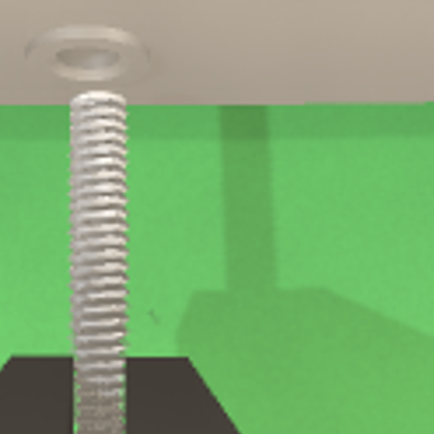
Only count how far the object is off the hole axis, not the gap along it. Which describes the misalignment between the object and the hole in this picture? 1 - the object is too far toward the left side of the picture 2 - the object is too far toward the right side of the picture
2
